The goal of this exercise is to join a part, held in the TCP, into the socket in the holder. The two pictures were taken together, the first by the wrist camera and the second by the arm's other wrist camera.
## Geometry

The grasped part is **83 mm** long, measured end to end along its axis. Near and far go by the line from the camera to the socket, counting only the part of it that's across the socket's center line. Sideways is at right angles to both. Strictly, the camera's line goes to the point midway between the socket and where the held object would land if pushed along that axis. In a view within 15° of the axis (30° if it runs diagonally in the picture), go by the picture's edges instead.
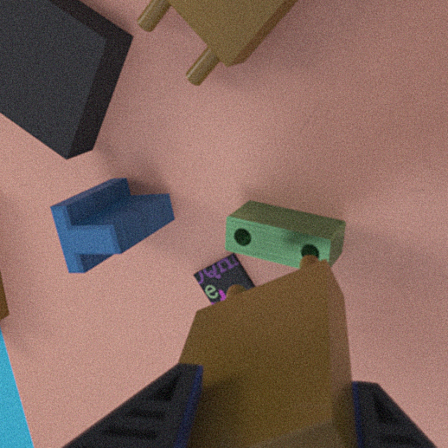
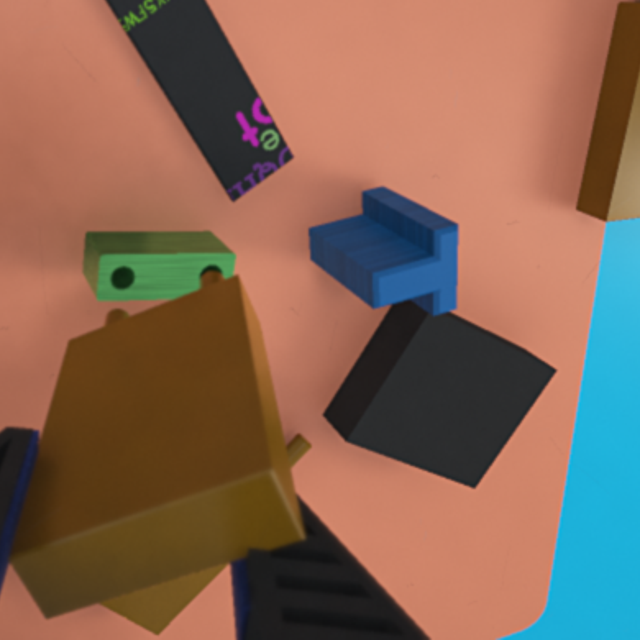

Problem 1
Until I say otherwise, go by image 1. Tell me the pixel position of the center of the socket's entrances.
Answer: [275, 245]
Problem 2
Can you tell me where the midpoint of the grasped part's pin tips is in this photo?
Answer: [273, 278]
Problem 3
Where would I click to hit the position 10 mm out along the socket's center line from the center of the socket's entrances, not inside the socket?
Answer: [264, 256]
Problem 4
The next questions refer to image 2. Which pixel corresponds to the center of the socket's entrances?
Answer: [167, 277]
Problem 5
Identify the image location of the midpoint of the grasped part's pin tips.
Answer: [164, 301]
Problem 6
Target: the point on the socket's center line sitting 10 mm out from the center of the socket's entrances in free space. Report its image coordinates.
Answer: [179, 292]
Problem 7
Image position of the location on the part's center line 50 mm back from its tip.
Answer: [159, 418]
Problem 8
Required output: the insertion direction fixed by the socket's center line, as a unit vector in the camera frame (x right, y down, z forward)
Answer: [-0.27, -0.35, 0.90]
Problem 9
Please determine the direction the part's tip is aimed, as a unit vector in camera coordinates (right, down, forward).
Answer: [0.05, -0.36, 0.93]
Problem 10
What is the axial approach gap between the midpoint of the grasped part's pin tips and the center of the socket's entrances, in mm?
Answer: 19.1 mm
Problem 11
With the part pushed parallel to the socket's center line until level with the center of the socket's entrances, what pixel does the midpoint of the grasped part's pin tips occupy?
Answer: [143, 271]
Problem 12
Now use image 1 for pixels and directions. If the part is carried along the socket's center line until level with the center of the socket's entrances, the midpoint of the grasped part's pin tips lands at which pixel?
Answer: [294, 254]
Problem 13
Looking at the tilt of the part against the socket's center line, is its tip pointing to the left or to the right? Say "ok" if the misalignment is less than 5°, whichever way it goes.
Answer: Left
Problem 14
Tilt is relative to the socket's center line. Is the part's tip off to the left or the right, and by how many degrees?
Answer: The left, 14°
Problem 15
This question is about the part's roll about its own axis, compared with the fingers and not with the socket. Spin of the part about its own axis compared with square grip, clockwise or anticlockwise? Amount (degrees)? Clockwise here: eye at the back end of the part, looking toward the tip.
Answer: Anticlockwise, 30°
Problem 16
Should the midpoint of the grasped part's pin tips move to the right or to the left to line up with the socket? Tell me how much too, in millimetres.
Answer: Left, 6.9 mm
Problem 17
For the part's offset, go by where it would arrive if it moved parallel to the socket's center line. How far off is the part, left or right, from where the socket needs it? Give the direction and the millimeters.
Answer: 6.9 mm right
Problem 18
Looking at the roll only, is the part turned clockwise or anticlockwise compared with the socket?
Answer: Anticlockwise
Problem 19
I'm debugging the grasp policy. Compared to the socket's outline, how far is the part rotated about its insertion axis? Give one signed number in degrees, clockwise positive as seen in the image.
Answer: -30°
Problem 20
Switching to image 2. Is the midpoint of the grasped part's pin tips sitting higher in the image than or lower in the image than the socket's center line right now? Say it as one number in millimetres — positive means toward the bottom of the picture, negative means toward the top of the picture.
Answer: -2.5
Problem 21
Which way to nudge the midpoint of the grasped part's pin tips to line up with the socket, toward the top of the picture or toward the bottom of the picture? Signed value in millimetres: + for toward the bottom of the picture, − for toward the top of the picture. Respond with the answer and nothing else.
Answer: 2.5
